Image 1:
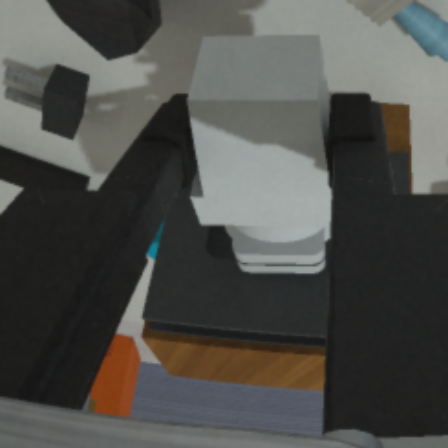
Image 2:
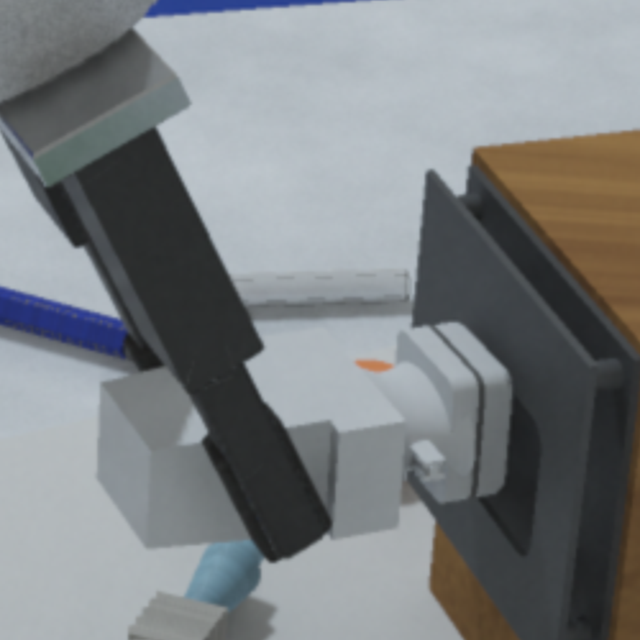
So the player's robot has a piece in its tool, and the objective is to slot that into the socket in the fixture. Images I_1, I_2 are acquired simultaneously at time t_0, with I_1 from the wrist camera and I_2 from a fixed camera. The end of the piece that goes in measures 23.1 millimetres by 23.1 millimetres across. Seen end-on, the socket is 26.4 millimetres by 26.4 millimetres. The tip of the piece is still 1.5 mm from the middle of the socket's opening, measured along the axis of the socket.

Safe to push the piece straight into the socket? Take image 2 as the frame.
No. Turn the piece 3 degrees clockwise, as seen from its tail end. Shift the piece 9 mm toward the bottom of the picture and 4 mm toward the viewer. Then push it straight in.
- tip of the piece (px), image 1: [283, 236]
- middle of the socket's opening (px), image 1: [256, 219]
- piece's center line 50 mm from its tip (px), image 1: [263, 112]
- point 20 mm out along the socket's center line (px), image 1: [249, 178]
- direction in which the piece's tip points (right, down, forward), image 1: [0.00, 0.65, 0.76]
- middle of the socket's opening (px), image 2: [504, 459]
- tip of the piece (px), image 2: [480, 406]
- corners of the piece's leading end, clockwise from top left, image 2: [458, 319], [513, 377], [503, 494], [449, 433]
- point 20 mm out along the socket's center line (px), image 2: [393, 476]
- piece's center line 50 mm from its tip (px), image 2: [200, 452]
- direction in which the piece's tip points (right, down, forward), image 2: [0.87, -0.09, 0.48]
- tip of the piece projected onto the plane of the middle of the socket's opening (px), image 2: [488, 405]
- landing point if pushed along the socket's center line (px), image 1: [283, 239]
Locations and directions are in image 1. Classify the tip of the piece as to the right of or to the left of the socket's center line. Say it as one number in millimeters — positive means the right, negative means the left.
7
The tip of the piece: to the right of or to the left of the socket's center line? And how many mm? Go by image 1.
right, 7 mm
